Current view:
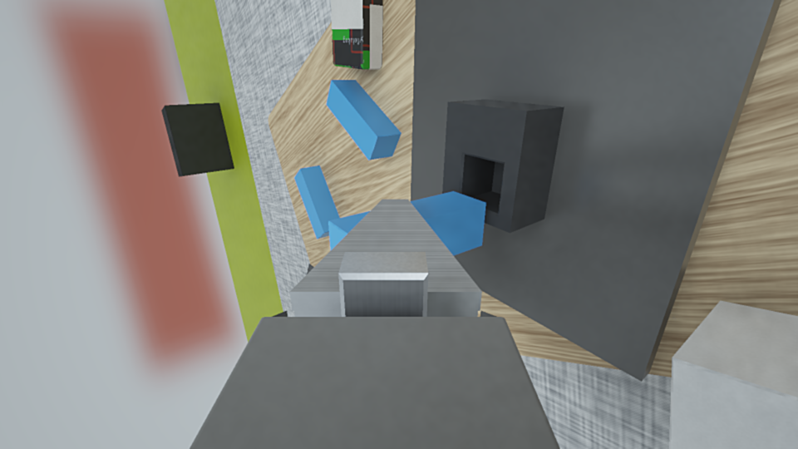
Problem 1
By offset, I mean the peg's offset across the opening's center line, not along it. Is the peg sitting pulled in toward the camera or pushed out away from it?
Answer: Pushed out away from the camera, 11.5 mm.
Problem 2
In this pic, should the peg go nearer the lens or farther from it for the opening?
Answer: Nearer
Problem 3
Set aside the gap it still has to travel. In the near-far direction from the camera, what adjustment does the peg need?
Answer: Move it nearer the camera.
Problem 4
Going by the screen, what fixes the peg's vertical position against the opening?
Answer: Bring it higher
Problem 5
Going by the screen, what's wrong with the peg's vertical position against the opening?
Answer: It's low
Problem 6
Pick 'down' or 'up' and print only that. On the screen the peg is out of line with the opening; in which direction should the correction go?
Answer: up
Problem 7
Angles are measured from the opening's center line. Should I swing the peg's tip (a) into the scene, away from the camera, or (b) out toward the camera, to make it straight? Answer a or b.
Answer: a
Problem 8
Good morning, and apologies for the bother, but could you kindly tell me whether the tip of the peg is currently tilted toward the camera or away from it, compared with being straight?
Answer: Toward
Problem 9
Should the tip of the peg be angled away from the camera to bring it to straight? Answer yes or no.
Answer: yes
